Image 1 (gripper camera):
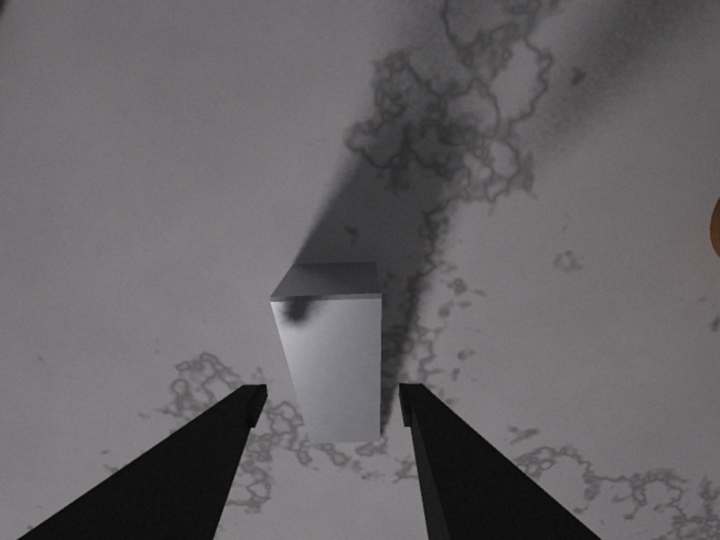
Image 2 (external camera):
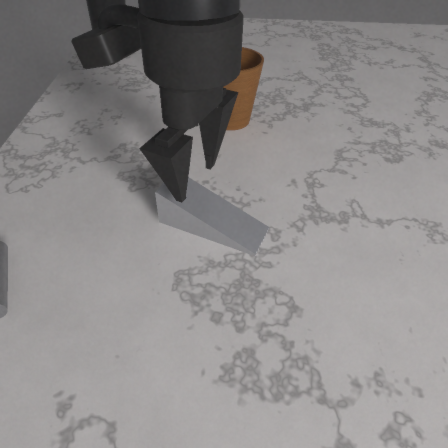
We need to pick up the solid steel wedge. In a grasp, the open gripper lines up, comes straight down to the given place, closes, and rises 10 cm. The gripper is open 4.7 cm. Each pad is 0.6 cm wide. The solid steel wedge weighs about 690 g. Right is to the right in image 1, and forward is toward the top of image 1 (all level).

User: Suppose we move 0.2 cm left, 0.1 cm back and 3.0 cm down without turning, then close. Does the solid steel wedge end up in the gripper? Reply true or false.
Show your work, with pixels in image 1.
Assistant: Open fingertips: (281, 347) and (386, 346)
Their height above the table: 1.8 cm
Way in: clear.
The fingers overlap it by 1.1 cm from their tips.
Width at the pads: 3.9 cm
Once gripped, the pads press on it head-on.
Weight: about 690 g
Center of mass: (336, 347), 0.3 cm horizontally from the middle of where it's gripped
The pads can hold that.
Answer: true
